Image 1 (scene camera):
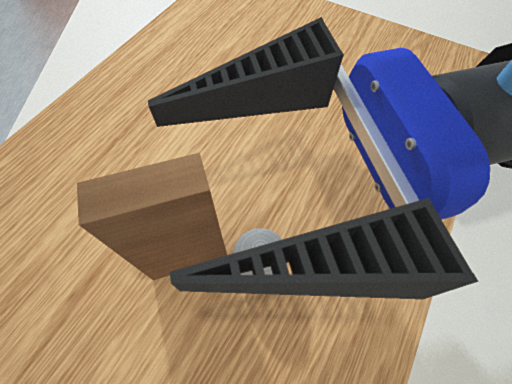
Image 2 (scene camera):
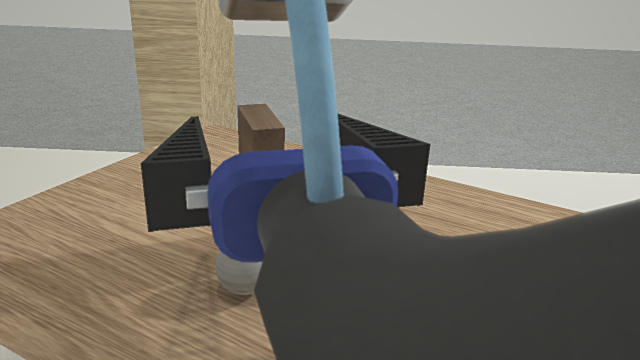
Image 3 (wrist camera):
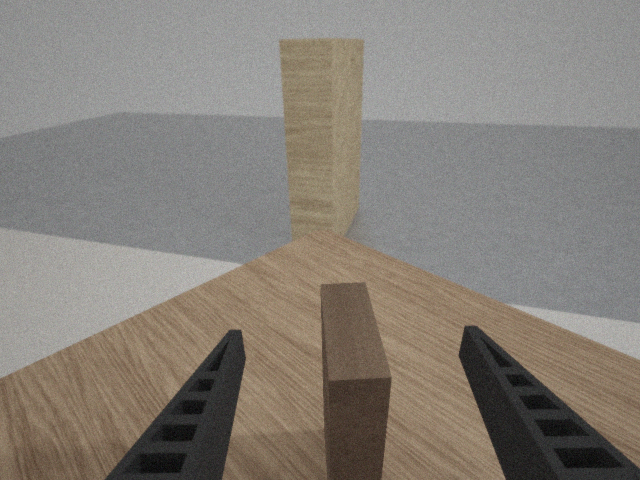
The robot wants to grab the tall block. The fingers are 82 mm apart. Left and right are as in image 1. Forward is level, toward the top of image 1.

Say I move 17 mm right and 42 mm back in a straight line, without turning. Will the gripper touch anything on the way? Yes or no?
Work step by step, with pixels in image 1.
Path of the gripper's tip: [162, 185] to [191, 282]
Height above the table: 100 mm to 100 mm
After 31 mm, a finger hits the tall block at [203, 167].
Answer: Yes
